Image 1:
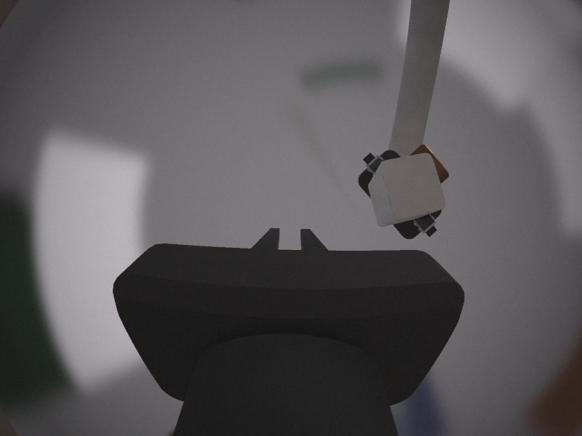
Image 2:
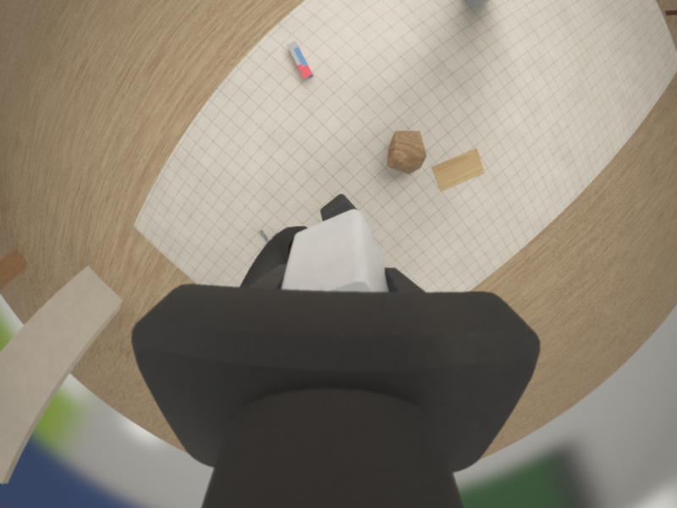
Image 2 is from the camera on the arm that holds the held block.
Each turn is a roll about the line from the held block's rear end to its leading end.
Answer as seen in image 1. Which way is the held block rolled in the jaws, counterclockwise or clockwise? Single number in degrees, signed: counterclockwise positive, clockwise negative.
-27.7
